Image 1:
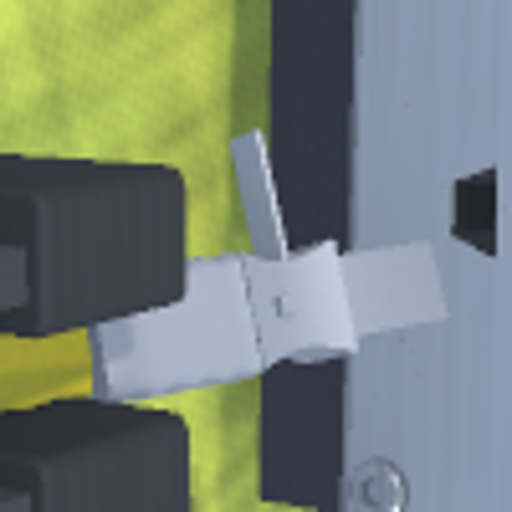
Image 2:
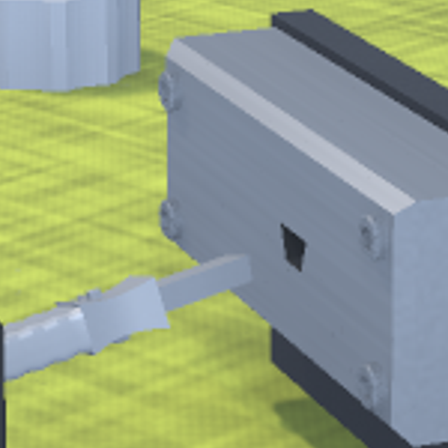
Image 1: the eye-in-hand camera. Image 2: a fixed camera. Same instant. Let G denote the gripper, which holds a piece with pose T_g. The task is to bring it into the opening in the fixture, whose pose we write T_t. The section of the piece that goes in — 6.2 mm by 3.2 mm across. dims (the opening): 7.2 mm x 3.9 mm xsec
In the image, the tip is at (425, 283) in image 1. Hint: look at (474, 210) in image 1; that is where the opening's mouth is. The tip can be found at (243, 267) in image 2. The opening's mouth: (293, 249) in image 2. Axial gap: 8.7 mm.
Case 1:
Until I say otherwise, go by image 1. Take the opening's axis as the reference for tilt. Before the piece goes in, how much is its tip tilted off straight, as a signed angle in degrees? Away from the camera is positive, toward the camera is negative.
-11°
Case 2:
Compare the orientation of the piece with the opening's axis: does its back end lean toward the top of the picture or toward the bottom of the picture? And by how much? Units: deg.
2° down
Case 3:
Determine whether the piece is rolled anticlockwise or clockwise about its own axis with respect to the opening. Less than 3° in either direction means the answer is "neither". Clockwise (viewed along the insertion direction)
Anticlockwise
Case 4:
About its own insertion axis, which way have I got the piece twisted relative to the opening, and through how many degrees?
Counterclockwise, through 17 degrees.
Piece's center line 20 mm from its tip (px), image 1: (243, 314)
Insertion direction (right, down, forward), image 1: [0.58, 0.06, 0.81]
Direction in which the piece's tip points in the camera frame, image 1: [0.73, -0.01, 0.69]
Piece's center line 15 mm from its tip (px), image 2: (127, 309)
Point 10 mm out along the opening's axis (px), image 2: (215, 259)
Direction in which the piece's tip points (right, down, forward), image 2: [0.89, -0.27, 0.37]
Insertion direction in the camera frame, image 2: [0.93, -0.08, 0.36]
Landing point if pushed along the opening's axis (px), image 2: (311, 258)
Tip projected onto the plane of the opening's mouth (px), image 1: (479, 275)
